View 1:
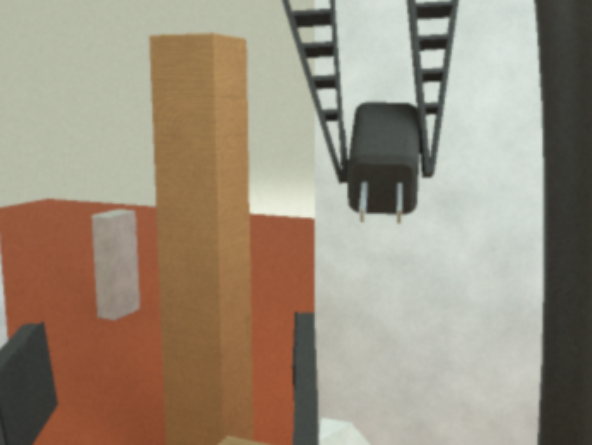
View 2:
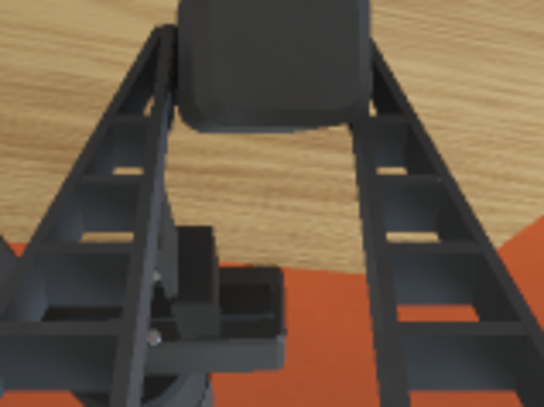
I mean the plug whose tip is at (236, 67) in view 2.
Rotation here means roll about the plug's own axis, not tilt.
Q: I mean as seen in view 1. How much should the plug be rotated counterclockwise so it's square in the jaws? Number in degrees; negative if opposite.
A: 1
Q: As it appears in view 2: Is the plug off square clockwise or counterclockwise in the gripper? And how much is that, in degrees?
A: 1° counterclockwise
